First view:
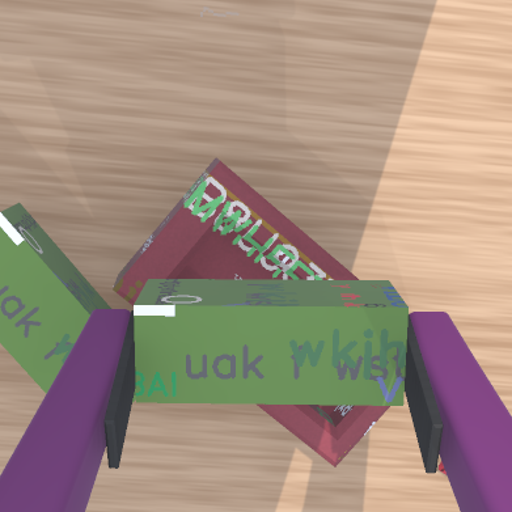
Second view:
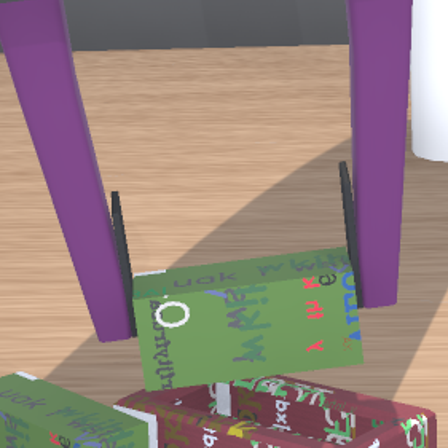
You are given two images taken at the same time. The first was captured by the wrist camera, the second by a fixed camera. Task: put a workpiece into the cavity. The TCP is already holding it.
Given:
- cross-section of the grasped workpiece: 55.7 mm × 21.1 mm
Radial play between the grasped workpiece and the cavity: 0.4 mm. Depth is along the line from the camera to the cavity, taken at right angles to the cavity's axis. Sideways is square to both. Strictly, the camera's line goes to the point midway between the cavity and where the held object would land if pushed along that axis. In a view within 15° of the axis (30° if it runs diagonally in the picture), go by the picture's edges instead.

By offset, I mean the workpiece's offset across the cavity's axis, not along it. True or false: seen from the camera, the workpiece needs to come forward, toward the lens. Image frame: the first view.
False
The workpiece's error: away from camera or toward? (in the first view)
Toward the camera.
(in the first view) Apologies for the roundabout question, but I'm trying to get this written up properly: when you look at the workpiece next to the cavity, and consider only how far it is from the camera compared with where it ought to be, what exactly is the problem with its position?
It's too close to the camera
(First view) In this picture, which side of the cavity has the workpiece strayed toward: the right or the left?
It has strayed toward the left.
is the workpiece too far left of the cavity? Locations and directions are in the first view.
yes
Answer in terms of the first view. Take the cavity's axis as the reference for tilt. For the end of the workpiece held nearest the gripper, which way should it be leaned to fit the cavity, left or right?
right
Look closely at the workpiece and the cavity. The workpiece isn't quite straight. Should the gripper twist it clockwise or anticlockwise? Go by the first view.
clockwise
